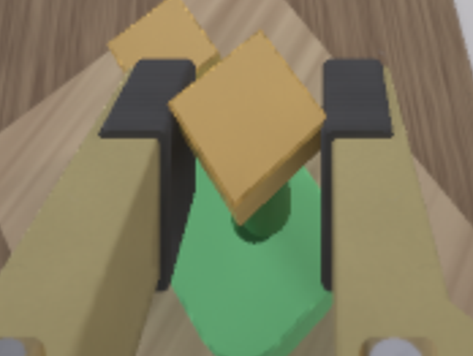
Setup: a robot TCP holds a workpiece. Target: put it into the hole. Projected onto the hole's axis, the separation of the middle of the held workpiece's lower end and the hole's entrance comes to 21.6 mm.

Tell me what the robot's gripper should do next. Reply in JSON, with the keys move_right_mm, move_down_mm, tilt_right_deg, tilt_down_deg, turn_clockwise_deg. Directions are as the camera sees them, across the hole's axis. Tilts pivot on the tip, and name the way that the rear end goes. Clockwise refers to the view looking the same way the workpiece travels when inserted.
{"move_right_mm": -3.5, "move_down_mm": -2.8, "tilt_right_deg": -1, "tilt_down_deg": 0, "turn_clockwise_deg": 0}
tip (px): (265, 205)
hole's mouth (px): (256, 213)
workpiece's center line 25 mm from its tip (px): (259, 172)
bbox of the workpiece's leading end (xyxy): [239, 176, 291, 237]
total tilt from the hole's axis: 1 degree
